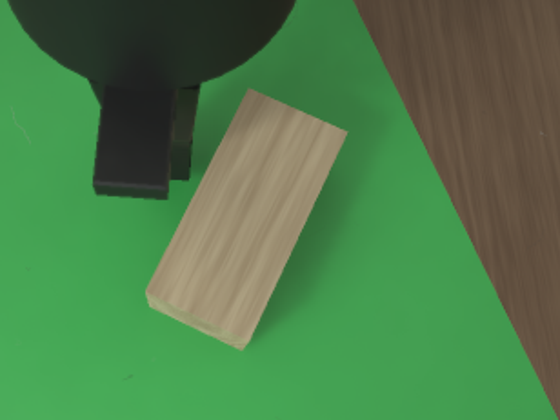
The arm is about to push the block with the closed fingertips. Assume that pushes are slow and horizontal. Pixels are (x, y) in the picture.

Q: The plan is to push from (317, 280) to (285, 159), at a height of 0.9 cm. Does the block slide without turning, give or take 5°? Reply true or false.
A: false
